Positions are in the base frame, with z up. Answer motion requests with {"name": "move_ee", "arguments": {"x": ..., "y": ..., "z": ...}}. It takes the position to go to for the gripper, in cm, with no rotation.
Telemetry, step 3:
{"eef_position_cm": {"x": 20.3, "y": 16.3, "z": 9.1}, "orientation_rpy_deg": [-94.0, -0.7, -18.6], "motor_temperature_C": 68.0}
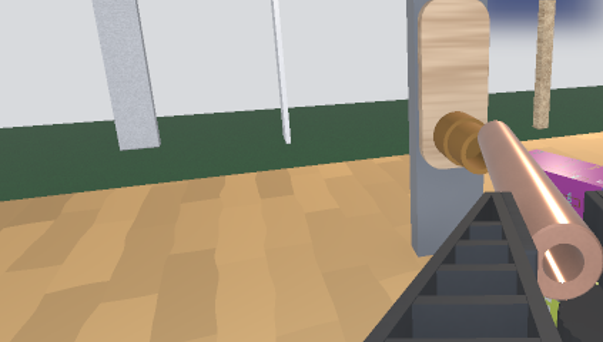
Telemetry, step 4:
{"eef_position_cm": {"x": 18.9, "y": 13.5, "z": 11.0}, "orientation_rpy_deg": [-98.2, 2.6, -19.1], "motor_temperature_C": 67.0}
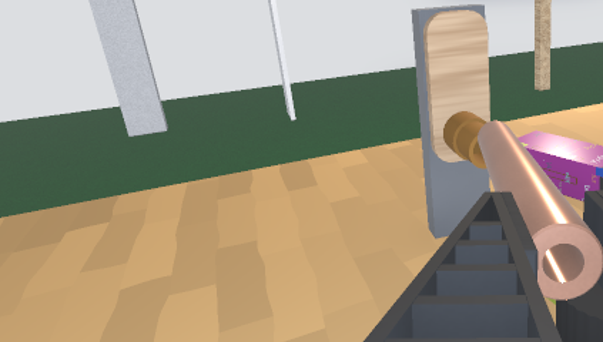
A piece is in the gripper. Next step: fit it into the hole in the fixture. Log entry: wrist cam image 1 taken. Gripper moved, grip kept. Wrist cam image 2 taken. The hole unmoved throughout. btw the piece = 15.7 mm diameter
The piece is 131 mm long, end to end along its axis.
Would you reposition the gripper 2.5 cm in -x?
{"name": "move_ee", "arguments": {"x": 16.4, "y": 13.5, "z": 11.0}}
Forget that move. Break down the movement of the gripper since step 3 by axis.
{"x": -1.4, "y": -2.8, "z": 1.9}
